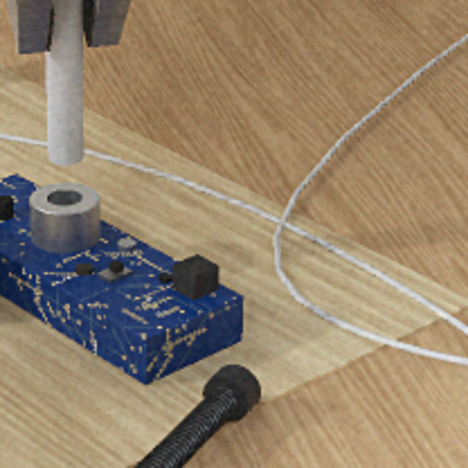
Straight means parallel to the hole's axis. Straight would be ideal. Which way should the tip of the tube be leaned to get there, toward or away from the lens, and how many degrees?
Toward the lens, 2.8°

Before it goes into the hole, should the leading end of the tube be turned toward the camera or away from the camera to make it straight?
toward
